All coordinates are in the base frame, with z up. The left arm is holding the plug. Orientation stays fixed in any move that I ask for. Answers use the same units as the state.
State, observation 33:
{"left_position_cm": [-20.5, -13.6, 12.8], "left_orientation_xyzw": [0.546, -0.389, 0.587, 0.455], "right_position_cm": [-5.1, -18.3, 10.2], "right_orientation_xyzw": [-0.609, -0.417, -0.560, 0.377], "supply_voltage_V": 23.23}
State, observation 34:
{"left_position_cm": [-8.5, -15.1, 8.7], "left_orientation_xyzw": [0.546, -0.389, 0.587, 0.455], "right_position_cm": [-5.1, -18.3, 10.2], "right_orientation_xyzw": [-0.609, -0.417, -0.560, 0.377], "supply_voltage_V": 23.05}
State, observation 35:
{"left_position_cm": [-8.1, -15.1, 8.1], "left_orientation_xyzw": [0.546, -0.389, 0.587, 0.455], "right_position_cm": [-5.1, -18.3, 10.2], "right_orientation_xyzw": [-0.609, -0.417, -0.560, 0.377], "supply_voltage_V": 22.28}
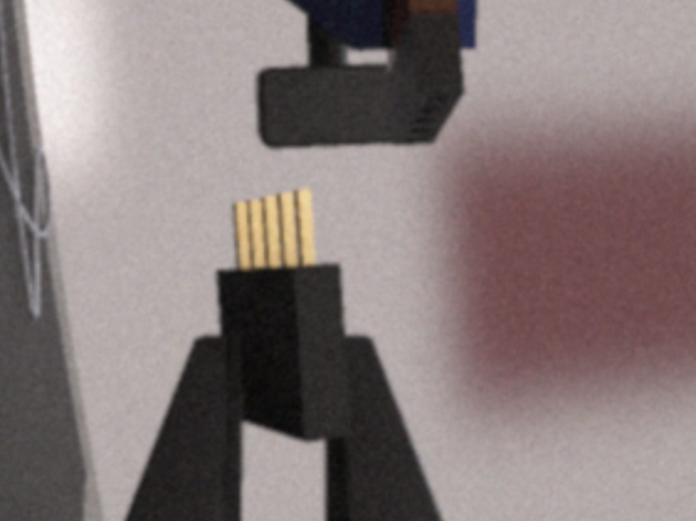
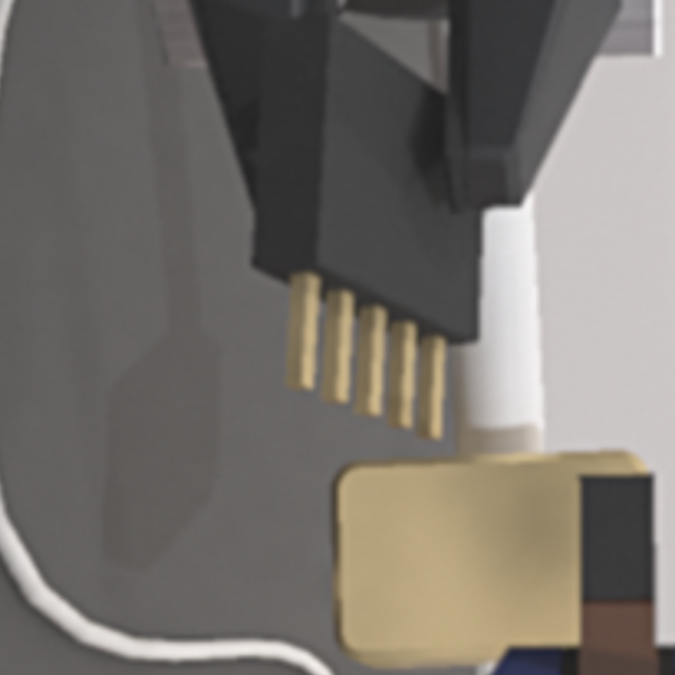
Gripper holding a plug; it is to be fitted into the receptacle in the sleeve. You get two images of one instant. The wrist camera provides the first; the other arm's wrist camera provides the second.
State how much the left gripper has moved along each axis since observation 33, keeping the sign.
[12.4, -1.5, -4.7]

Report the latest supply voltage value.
22.28 V
